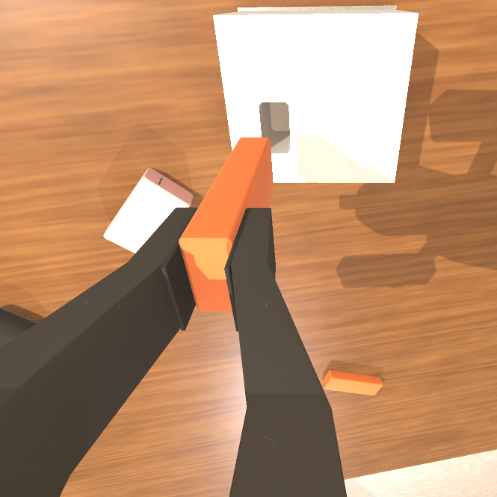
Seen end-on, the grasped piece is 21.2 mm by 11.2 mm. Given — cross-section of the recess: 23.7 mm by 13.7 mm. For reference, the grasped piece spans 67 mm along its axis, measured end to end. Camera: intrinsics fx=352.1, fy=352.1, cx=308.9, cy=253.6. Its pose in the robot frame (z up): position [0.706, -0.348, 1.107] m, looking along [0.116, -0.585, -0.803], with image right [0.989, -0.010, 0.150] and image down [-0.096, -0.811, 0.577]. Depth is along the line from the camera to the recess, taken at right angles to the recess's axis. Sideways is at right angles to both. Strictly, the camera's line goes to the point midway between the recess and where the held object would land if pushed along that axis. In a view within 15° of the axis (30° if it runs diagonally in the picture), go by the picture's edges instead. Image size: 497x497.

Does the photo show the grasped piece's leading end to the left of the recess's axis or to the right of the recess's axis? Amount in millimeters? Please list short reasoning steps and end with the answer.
Tip at [257, 165], recess at [275, 128]
Gap along the axis ≈ 43.0 mm
Pushed straight in, it lands at [270, 130]
Its miss has a component of 3.5 px left
Scale that way ≈ 2.17 px/mm
Offset = 3.5 / 2.17 = 1.6 mm
Answer: 1.6 mm left

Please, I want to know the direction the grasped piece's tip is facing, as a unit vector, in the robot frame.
[0.18, 0.00, -0.98]

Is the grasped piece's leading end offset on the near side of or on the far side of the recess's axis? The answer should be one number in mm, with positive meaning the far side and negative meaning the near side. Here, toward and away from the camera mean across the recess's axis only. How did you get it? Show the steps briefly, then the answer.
Tip at [257, 165], recess at [275, 128]
Gap along the axis ≈ 43.0 mm
Pushed straight in, it lands at [270, 130]
Its miss has a component of 3.5 px to the far side
Scale that way ≈ 2.09 px/mm
Offset = 3.5 / 2.09 = 1.7 mm
Answer: 1.7

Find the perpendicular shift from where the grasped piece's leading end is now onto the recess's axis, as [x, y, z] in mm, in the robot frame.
[2.1, 0.8, 0.4]

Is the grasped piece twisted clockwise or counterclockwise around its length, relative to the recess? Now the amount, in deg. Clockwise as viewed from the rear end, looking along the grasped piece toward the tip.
0 degrees
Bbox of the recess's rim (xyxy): [258, 102, 290, 153]
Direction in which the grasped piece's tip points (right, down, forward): [0.03, -0.59, 0.81]
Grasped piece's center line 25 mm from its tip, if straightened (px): [246, 195]
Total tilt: 0 degrees
